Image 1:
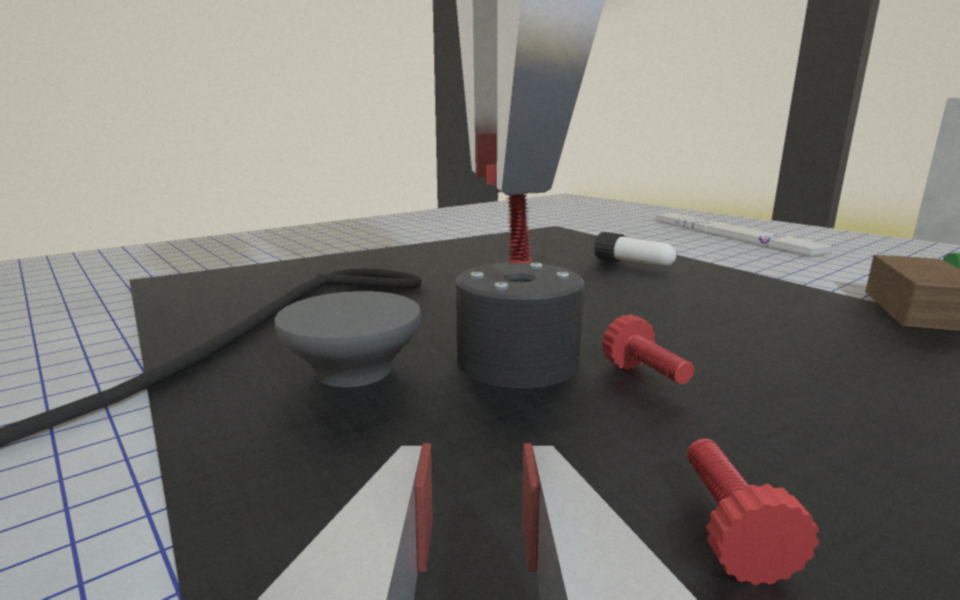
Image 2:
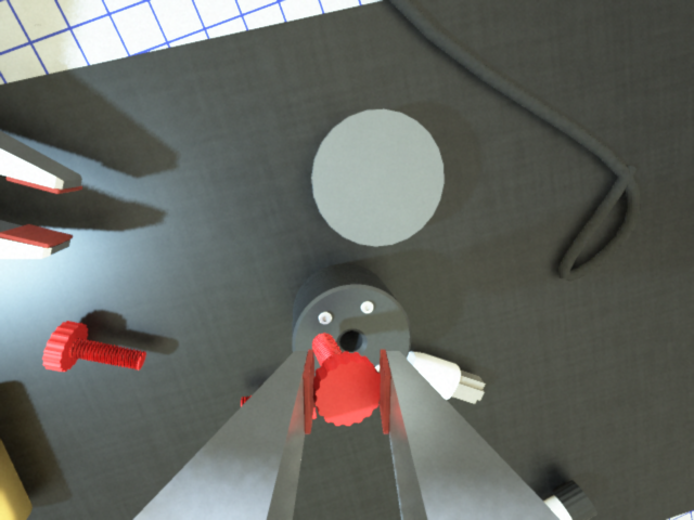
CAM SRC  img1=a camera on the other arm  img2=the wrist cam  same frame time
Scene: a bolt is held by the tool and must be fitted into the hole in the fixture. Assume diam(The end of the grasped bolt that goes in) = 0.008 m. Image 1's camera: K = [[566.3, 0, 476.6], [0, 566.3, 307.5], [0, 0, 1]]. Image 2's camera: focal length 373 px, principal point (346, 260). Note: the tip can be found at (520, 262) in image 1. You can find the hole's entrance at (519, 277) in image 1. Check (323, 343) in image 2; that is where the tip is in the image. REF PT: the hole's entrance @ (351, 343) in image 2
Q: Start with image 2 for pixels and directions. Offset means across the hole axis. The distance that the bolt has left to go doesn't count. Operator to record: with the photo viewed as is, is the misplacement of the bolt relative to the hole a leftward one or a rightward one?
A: Leftward
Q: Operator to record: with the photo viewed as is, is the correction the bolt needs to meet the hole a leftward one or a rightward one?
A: Rightward
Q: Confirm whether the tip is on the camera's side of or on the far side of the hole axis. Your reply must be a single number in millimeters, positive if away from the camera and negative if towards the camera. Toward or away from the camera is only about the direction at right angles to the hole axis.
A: -7.1
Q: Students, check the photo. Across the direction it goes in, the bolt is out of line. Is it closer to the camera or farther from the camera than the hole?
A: Closer
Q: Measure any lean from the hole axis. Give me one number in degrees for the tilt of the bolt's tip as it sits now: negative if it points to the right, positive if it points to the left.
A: +9.1°
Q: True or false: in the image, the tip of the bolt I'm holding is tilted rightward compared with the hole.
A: False
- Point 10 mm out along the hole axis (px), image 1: (520, 250)
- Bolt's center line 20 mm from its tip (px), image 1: (517, 201)
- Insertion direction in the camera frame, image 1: [0.00, 0.95, 0.32]
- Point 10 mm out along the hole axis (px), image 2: (355, 355)
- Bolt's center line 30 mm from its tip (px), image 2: (348, 390)
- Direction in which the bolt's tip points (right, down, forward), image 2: [-0.29, -0.22, 0.93]
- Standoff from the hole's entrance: 8.7 mm
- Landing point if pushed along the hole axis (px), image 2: (321, 332)
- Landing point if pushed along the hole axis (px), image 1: (519, 287)
